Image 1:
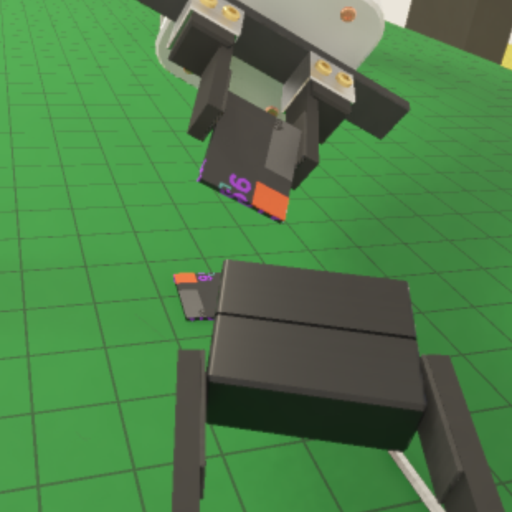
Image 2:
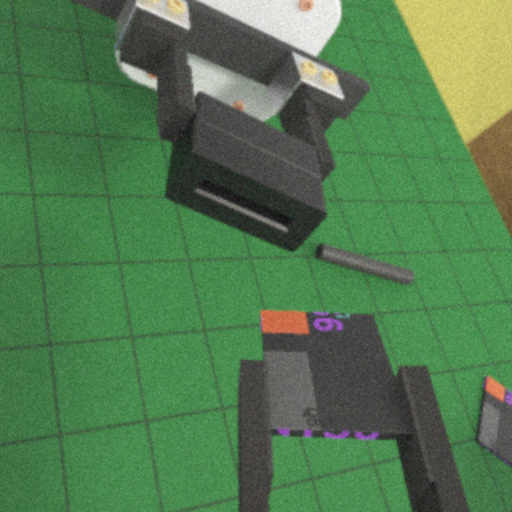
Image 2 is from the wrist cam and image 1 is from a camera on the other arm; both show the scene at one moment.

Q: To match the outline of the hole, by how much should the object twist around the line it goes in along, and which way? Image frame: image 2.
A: Clockwise, 27.3°.

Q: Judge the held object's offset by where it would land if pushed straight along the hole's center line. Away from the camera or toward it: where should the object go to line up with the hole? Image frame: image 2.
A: Toward it

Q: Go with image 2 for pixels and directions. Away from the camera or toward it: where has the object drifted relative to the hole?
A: Away from it

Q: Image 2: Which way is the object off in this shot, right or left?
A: It's off to the right.

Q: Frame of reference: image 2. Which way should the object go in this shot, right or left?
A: It should go left.

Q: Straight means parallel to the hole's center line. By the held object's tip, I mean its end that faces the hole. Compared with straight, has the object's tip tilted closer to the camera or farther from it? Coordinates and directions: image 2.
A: Farther from the camera.

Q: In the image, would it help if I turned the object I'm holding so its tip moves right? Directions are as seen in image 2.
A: Yes

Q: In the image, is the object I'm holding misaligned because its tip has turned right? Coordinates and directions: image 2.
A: No
